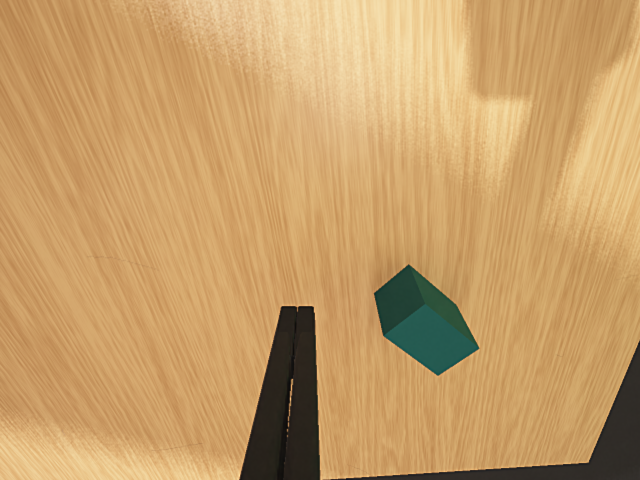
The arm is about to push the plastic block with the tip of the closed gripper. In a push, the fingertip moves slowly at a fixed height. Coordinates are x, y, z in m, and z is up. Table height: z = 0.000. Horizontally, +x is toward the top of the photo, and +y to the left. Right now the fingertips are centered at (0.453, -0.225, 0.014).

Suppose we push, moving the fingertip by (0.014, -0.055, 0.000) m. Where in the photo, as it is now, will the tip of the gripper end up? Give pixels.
(429, 290)

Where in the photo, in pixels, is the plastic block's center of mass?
(423, 318)

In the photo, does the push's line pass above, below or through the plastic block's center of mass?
Above it

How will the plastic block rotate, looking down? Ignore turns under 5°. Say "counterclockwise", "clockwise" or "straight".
clockwise
